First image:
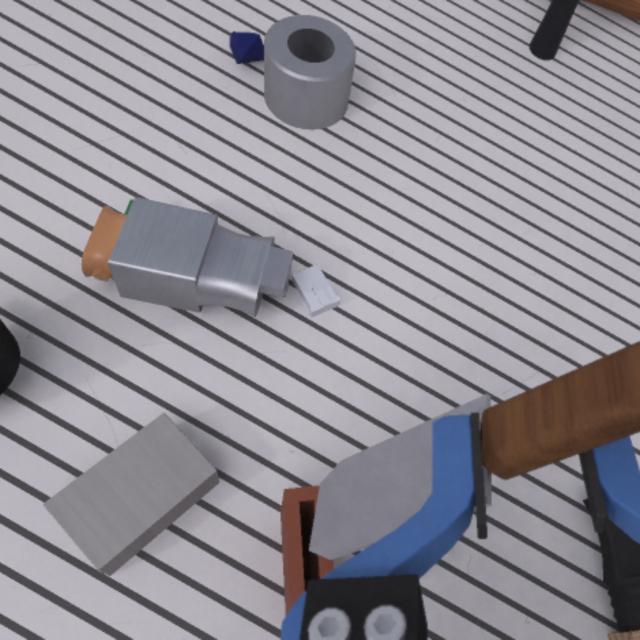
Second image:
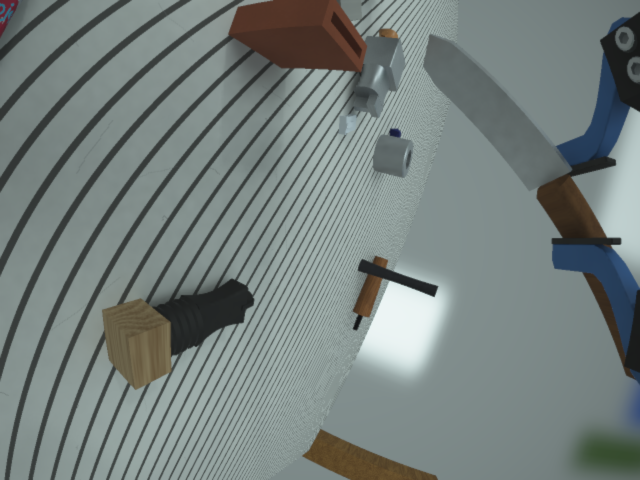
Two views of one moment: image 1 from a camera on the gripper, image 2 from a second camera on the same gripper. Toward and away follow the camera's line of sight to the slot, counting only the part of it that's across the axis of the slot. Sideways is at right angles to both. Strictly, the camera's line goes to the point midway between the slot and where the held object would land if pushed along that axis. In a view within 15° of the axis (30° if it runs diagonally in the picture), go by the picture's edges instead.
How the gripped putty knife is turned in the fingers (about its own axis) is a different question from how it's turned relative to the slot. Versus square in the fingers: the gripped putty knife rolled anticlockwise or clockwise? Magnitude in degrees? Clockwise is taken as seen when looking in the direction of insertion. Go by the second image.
clockwise, 6°
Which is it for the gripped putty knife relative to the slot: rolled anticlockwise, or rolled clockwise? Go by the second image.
clockwise
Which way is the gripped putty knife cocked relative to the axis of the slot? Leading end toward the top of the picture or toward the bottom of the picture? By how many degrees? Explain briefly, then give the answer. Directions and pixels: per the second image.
Leading end at (426, 51)
50 mm back along its center line: (536, 165)
If it were straight, that would be at (573, 90)
The difference has a component of 78.5 px toward the bottom of the picture
At about 3.08 px/mm, that's 78.5 / 3.08 = 25.5 mm
Its rear end leans asin(25.5 / 50) = 31° that way, so its leading end points toward the top of the picture
Final answer: up, 31°
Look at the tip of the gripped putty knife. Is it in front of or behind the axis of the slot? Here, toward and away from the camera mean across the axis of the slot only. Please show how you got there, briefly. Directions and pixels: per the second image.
Leading end at (426, 51), slot at (348, 37)
Gap along the axis ≈ 26.1 mm
Pushed straight in, it lands at (353, 43)
Its miss has a component of 5.0 px away from the viewer
Scale that way ≈ 1.15 px/mm
Offset = 5.0 / 1.15 = 4.3 mm
Final answer: behind
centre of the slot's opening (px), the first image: (310, 551)
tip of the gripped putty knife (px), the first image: (315, 516)
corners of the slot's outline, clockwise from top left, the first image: (299, 501), (314, 499), (321, 603), (305, 606)
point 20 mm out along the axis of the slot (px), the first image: (315, 540)
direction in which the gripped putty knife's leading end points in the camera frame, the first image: [-0.73, 0.42, 0.54]
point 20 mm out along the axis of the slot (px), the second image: (406, 41)
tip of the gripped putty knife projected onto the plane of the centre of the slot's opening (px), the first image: (308, 532)
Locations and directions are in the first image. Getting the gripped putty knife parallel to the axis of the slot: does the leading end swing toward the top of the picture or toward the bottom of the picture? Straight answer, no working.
up
